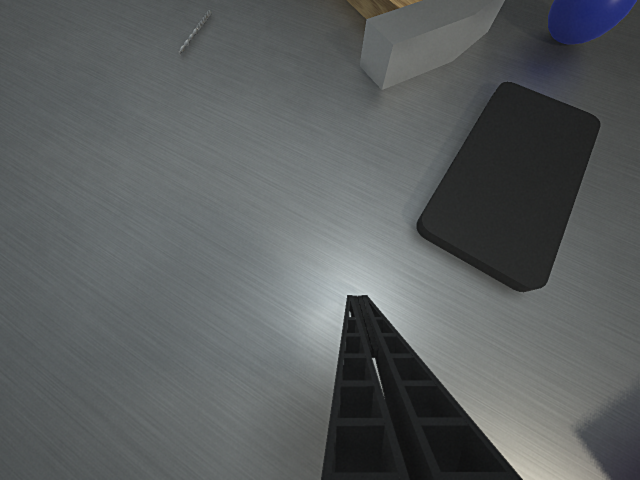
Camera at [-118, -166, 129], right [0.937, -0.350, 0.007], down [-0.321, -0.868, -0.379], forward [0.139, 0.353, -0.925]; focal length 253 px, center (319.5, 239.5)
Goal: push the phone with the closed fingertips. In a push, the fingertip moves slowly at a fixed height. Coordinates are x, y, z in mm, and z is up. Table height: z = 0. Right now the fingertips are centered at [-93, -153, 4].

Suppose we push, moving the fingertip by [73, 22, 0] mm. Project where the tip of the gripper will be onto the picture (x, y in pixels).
[460, 215]

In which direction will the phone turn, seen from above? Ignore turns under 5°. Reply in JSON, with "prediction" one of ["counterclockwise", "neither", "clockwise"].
{"prediction": "neither"}

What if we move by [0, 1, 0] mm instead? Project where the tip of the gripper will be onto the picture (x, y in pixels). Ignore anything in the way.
[356, 297]
